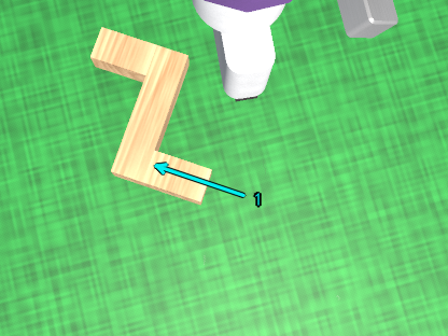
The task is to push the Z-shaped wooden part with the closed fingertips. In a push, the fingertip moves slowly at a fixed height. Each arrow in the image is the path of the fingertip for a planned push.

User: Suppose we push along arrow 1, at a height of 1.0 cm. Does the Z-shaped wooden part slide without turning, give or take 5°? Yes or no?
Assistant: No
